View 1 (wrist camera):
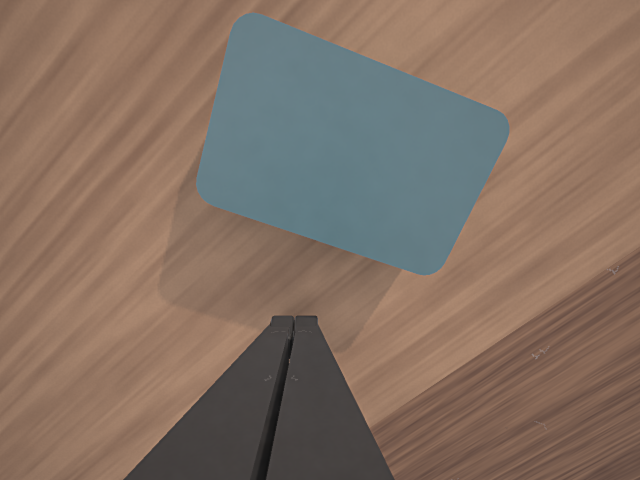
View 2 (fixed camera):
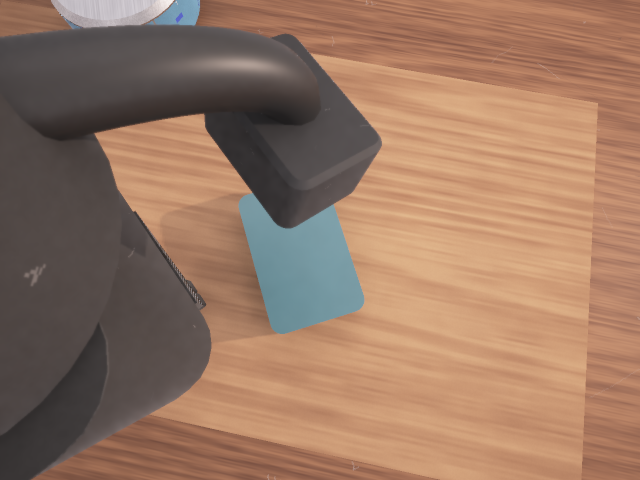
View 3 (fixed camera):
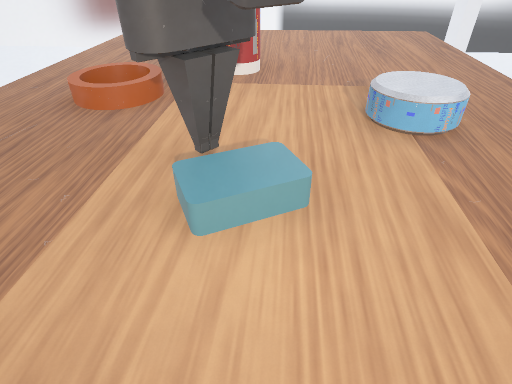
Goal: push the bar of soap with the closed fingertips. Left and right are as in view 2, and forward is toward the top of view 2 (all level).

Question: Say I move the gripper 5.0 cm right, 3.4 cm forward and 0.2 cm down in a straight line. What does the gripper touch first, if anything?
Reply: The bar of soap
